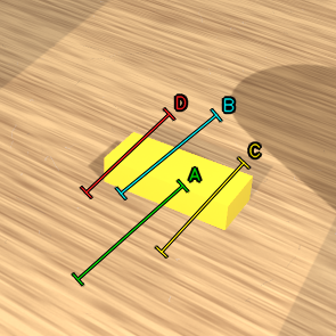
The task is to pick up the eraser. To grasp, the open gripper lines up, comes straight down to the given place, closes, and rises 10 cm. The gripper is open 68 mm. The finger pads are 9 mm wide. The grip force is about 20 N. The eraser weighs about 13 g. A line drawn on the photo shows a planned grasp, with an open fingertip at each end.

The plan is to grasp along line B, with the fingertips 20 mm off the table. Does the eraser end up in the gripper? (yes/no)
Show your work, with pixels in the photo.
Open fingertips: (121, 193) and (216, 115)
Way in: clear.
Between the pads: nothing. They close 8 mm short of it.
Answer: no
